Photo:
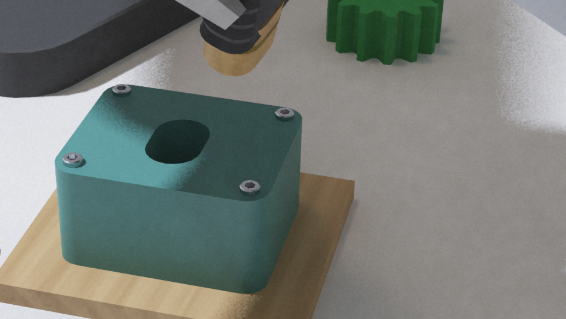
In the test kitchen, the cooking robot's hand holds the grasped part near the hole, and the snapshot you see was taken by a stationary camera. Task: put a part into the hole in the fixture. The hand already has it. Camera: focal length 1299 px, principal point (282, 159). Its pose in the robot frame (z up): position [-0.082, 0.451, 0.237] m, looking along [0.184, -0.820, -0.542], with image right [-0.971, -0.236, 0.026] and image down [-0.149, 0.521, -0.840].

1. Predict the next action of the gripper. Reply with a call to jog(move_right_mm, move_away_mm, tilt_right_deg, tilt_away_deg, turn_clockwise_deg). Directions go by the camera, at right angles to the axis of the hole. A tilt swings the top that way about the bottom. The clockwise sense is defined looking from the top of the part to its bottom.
jog(-17.0, 5.7, -8, 21, -12)

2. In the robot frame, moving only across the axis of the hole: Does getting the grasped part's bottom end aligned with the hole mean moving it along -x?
No

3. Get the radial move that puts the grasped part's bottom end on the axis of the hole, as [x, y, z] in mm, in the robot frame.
[17.9, -0.6, 0.0]

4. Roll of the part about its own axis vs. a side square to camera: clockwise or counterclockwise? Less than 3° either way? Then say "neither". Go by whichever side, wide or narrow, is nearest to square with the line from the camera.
Clockwise

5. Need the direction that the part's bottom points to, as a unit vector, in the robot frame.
[0.24, -0.30, -0.92]
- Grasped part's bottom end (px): (238, 46)
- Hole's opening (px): (177, 141)
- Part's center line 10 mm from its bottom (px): (244, 22)
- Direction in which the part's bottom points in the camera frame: [-0.18, 0.58, 0.79]
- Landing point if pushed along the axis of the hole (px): (237, 151)
